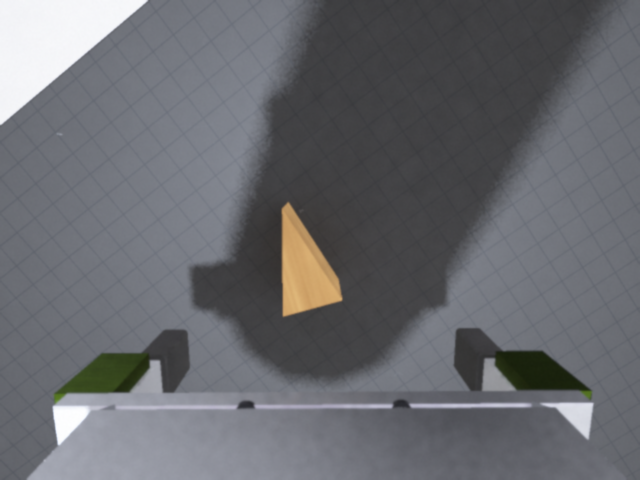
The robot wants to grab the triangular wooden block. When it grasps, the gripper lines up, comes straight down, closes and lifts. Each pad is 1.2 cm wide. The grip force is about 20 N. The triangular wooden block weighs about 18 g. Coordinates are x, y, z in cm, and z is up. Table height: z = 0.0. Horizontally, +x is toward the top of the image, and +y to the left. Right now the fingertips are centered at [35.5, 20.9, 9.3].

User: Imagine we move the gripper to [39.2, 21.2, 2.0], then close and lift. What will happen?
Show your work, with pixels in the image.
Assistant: Open fingertips: [225, 218] and [404, 217]
Their height above the table: 2.0 cm
Way in: clear.
The fingers overlap it by 1.8 cm from their tips.
Width at the pads: 0.8 cm
Once gripped, the pads press on it about 15° from head-on.
Weight: about 18 g
Center of mass: [304, 266], 2.7 cm horizontally from the middle of where it's gripped
The pads can hold that.
Answer: It's held firmly, and lifts cleanly.

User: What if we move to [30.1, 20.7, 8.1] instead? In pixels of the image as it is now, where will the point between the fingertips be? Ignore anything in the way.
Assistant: [326, 456]

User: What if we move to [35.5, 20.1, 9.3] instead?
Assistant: [343, 348]
